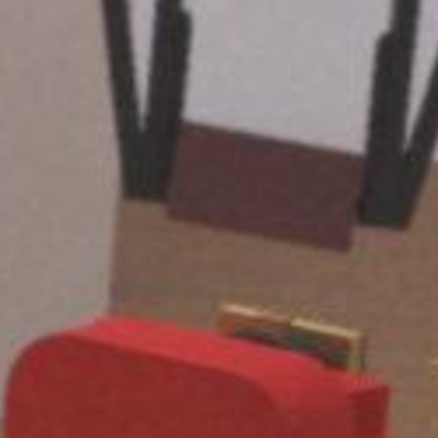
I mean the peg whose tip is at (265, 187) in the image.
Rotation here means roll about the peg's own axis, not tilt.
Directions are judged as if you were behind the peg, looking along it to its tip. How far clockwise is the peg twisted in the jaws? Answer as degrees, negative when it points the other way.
-5
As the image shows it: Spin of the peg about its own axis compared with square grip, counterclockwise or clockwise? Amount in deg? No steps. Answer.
5° clockwise
